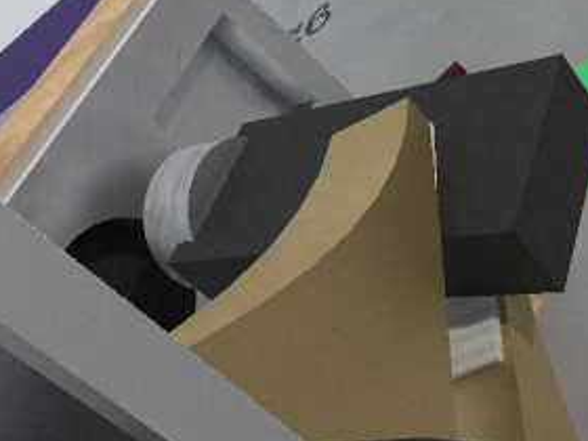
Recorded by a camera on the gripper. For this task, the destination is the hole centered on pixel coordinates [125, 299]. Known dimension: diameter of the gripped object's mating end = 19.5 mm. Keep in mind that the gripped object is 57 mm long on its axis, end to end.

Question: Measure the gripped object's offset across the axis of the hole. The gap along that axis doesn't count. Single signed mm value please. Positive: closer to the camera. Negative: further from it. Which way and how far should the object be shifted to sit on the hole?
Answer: 7.2
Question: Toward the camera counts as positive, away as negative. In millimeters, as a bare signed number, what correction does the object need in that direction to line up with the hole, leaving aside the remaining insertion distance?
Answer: 7.2
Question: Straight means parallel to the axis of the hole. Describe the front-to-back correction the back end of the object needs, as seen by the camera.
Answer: Leaning toward the camera
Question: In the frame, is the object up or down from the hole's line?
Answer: It's up from the line in the frame.
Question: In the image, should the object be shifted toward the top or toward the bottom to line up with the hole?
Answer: Toward the bottom
